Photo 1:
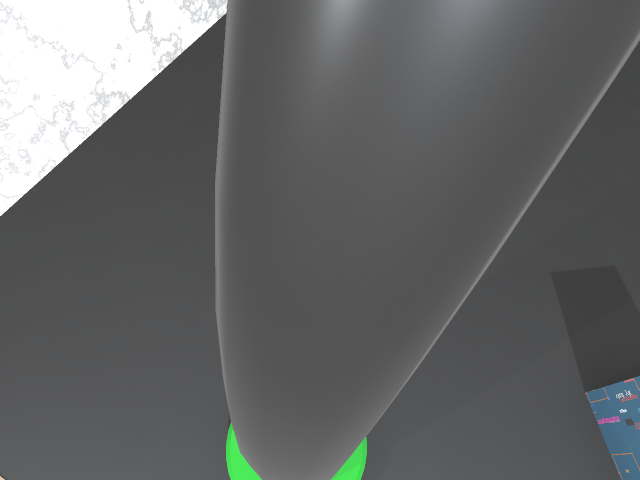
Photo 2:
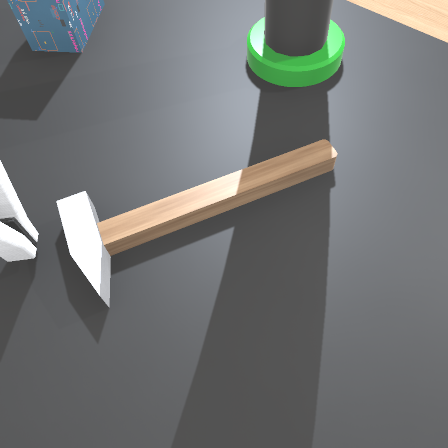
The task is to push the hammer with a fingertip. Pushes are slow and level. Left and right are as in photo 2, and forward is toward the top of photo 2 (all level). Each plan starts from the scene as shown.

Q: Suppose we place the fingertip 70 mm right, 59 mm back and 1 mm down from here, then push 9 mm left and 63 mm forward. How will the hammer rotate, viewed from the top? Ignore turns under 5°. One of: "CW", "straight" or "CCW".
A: straight

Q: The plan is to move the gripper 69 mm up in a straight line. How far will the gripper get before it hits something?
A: All the way

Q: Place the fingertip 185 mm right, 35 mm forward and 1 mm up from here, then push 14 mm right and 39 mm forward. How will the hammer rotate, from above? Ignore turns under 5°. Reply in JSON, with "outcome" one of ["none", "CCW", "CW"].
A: {"outcome": "CCW"}

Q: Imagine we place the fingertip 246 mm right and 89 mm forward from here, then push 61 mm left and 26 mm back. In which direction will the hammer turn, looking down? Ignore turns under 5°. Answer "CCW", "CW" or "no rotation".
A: no rotation

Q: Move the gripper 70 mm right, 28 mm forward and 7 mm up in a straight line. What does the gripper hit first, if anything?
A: The hammer

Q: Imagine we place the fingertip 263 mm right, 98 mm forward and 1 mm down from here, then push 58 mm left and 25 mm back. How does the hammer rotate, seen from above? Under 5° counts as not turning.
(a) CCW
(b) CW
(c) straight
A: c

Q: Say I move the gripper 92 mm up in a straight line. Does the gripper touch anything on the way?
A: No

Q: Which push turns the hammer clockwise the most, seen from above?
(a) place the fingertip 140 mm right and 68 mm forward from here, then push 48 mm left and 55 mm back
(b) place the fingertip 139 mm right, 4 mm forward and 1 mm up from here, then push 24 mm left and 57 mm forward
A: (a)
